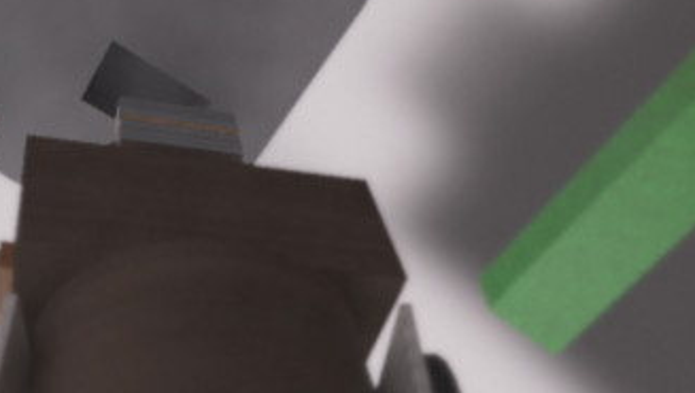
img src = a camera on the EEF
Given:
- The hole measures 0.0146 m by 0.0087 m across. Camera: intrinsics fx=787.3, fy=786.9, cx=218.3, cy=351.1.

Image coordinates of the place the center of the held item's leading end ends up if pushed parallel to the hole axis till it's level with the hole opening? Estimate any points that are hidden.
(171, 117)
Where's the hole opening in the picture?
(146, 100)
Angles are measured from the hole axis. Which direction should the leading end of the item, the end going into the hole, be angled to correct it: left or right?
right
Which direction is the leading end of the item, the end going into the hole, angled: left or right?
left
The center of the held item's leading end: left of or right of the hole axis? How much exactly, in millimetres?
right, 3.4 mm
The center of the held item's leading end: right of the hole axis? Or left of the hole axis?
right
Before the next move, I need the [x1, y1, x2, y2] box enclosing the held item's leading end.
[113, 96, 230, 167]
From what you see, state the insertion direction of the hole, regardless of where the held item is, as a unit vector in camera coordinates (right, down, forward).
[-0.05, -0.59, 0.81]
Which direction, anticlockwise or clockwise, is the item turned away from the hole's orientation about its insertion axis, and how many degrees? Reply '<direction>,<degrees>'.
anticlockwise,21
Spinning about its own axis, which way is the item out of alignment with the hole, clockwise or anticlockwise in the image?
It's out anticlockwise.
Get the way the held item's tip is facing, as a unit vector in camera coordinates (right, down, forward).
[-0.11, -0.71, 0.70]
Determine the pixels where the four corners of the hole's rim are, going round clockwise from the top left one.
(112, 40), (211, 101), (176, 155), (80, 99)
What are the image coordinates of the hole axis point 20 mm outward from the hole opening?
(140, 161)
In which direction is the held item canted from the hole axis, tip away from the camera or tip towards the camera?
towards
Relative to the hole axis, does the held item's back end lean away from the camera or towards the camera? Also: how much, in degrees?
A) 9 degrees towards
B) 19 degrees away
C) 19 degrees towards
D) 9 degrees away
D
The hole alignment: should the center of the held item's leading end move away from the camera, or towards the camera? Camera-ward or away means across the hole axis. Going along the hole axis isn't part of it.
towards
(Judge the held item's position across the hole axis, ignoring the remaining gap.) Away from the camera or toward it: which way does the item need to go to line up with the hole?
toward
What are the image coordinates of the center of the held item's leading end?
(171, 133)
